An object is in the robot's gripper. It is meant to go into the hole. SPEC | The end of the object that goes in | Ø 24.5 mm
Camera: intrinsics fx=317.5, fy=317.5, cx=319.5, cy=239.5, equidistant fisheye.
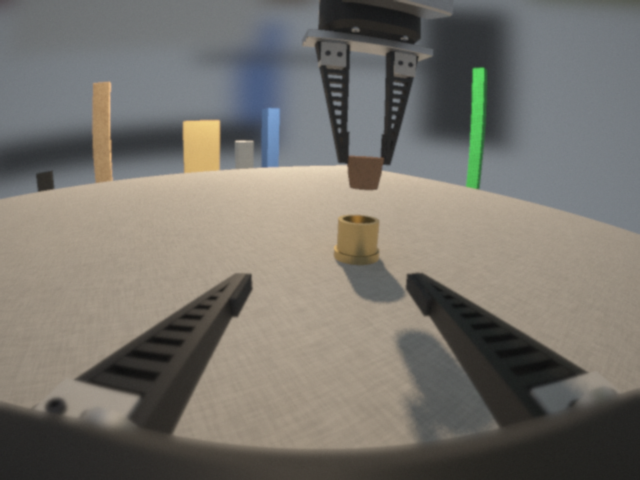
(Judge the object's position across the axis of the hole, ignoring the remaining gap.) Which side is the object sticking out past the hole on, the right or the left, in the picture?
right
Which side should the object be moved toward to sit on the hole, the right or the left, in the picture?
left
